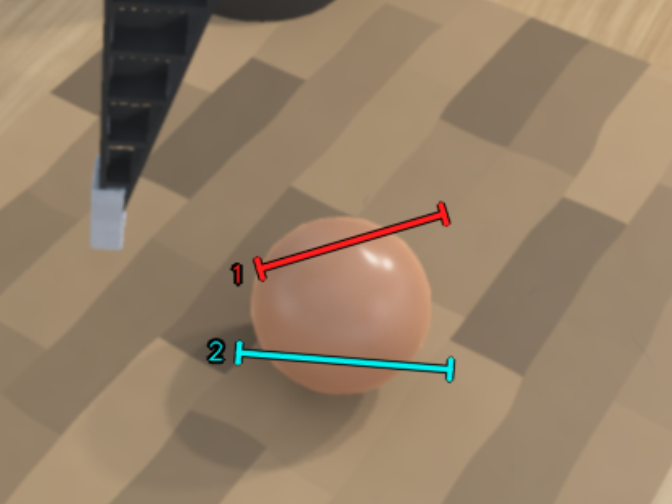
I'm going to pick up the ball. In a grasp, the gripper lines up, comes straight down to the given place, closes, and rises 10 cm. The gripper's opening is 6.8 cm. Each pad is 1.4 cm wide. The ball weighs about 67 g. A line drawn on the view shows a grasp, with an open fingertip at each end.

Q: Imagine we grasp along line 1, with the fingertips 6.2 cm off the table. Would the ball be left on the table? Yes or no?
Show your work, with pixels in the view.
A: Open fingertips: (259, 268) and (443, 214)
Way in: clear.
Between the pads: nothing. They close 0.2 cm short of it.
Answer: Yes
